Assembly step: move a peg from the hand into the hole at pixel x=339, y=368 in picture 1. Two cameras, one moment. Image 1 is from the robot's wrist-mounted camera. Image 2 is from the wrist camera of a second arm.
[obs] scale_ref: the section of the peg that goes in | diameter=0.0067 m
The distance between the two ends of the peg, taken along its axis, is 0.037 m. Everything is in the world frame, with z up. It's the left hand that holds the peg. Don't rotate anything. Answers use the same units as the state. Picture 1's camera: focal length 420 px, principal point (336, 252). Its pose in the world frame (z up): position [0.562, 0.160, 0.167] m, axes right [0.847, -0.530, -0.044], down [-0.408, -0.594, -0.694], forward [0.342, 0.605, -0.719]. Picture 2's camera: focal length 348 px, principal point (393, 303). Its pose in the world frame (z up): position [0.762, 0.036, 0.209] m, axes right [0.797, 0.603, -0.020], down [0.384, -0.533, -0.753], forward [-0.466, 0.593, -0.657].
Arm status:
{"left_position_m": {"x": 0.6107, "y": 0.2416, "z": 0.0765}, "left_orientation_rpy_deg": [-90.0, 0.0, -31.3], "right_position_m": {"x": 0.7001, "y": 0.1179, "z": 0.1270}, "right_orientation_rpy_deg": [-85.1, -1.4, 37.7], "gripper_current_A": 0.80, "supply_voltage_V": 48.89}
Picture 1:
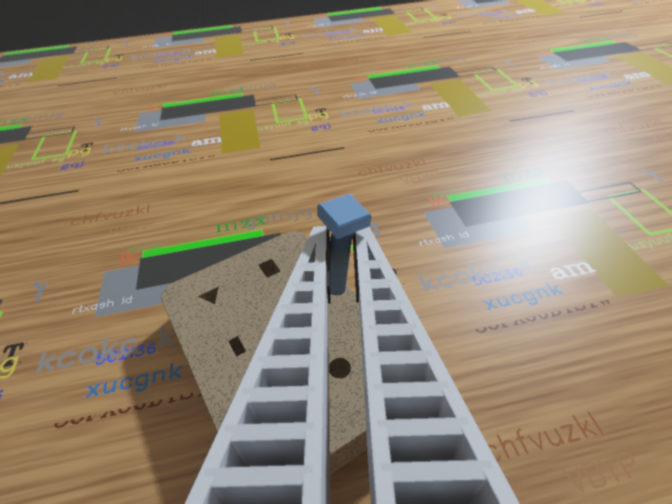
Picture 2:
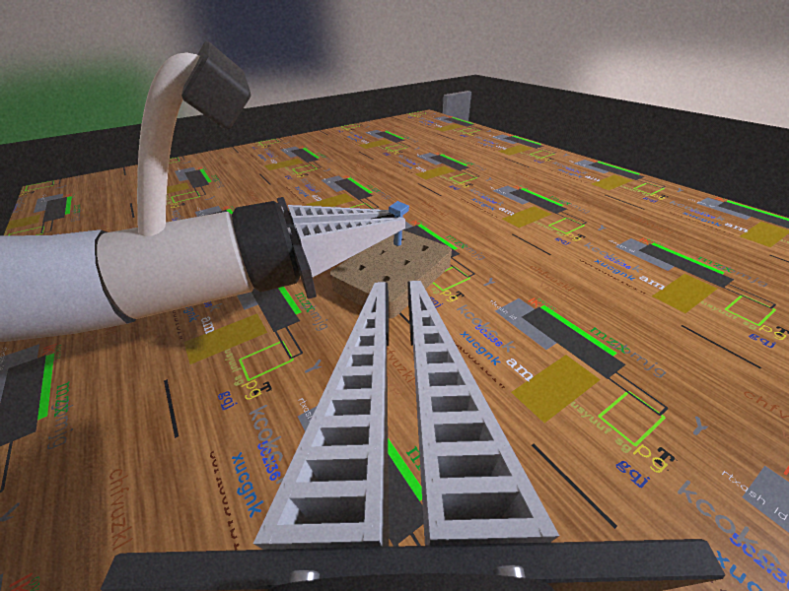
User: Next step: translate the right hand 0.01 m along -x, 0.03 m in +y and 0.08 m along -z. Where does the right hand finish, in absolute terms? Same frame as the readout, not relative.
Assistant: {"x": 0.6901, "y": 0.1479, "z": 0.0470}
